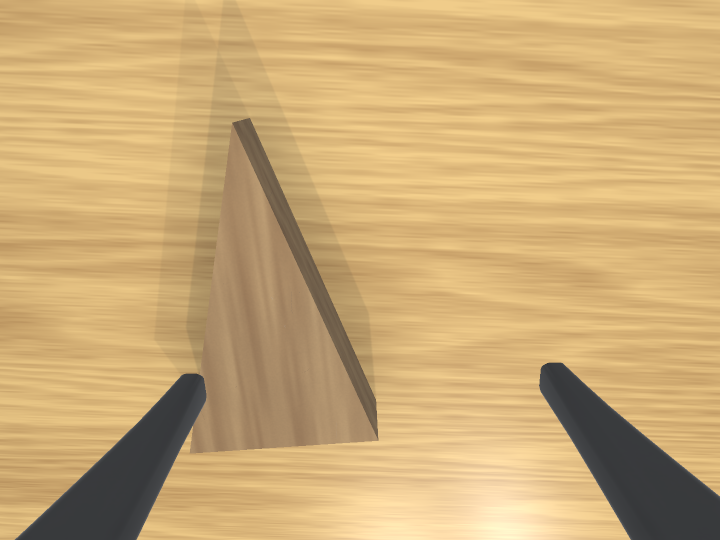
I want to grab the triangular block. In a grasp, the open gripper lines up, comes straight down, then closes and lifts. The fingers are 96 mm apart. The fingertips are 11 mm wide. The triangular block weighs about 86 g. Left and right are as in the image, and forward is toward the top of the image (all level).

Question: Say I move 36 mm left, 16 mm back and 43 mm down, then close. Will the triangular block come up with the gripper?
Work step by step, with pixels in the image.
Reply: Open fingertips: (147, 360) and (401, 352)
Their height above the table: 30 mm
Way in: clear.
Between the pads: nothing. They close 2 mm short of it.
Answer: No.
